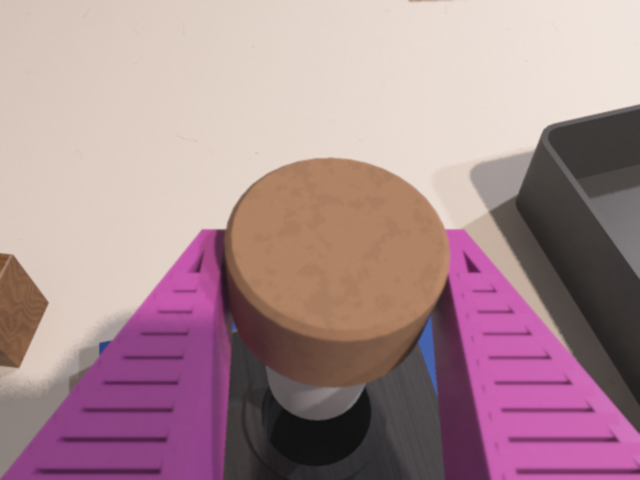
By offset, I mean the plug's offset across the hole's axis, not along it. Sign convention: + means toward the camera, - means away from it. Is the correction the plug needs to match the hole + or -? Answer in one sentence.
The correction is +.

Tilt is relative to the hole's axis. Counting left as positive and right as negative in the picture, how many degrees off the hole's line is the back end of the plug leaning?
-5.0°
